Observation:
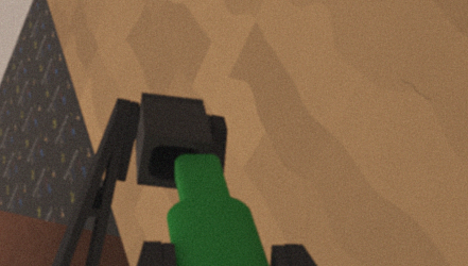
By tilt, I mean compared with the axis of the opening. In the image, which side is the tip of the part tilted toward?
Left
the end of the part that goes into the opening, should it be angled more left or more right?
right
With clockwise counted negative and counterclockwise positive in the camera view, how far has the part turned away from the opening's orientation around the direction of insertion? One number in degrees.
+7°
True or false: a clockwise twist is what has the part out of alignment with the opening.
False
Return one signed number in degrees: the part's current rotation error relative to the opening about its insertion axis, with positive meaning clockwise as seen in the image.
-7
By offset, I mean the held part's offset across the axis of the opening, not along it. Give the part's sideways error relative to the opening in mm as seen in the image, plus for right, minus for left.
+5 mm
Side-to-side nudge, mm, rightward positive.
-5 mm
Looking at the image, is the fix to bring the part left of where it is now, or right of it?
The fix is to bring it left.
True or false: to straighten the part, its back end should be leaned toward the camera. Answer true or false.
true
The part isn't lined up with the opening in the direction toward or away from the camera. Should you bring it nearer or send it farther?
Nearer
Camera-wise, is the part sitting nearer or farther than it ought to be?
farther
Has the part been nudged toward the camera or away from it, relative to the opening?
Away from it
